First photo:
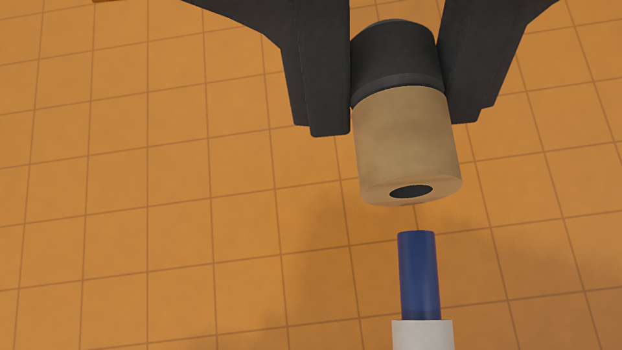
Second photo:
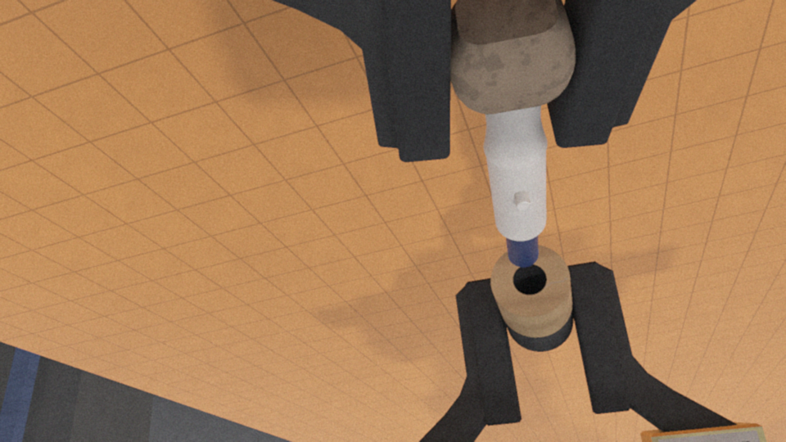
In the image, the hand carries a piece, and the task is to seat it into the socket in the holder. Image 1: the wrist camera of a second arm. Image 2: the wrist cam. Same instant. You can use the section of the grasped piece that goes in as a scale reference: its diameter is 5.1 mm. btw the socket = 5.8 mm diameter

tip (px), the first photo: (415, 232)
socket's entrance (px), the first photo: (410, 191)
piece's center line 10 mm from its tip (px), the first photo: (420, 309)
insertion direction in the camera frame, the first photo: [-0.08, -0.94, 0.34]
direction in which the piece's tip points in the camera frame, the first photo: [-0.01, -0.96, 0.27]
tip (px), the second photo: (523, 254)
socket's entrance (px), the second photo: (529, 279)
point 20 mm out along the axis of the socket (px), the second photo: (517, 229)
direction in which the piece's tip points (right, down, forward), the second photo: [0.21, 0.52, 0.82]
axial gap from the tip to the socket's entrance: 5.1 mm
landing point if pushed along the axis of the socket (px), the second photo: (525, 266)
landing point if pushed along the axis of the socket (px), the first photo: (410, 197)
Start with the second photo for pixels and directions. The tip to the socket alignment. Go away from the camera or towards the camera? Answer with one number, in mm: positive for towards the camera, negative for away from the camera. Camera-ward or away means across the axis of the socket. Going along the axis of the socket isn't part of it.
2.6
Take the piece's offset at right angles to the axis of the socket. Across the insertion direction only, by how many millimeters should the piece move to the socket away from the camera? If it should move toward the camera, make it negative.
-2.6 mm
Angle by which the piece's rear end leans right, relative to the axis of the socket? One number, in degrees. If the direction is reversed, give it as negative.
4
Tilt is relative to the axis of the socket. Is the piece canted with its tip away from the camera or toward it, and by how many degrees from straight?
Tip toward the camera, 4°
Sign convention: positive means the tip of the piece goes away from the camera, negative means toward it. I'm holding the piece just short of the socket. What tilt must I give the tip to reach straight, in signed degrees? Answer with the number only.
4
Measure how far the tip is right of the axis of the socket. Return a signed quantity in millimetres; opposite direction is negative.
-0.1
